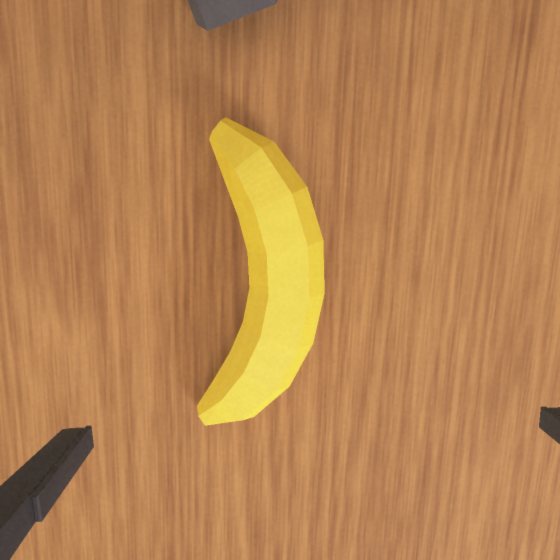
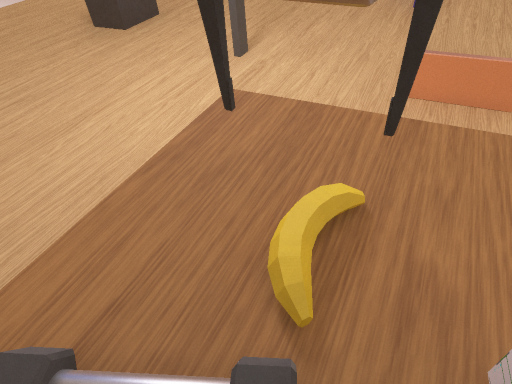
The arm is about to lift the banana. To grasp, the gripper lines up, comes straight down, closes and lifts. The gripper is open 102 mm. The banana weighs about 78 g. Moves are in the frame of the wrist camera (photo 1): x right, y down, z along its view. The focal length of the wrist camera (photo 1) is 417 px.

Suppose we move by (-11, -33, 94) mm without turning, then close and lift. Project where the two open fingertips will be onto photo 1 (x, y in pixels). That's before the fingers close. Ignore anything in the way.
(161, 284) and (386, 277)

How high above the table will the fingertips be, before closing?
9 mm

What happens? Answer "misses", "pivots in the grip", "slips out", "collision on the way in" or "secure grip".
secure grip

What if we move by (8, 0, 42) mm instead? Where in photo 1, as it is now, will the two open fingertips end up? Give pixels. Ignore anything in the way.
(174, 387) and (484, 375)

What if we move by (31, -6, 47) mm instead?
(246, 364) and (542, 352)

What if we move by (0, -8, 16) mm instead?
(120, 382) and (502, 367)

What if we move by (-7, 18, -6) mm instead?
(49, 533) and (526, 509)

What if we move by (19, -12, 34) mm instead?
(206, 356) and (533, 343)

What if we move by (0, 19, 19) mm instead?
(125, 480) and (495, 462)

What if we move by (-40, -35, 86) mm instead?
(89, 280) and (324, 273)
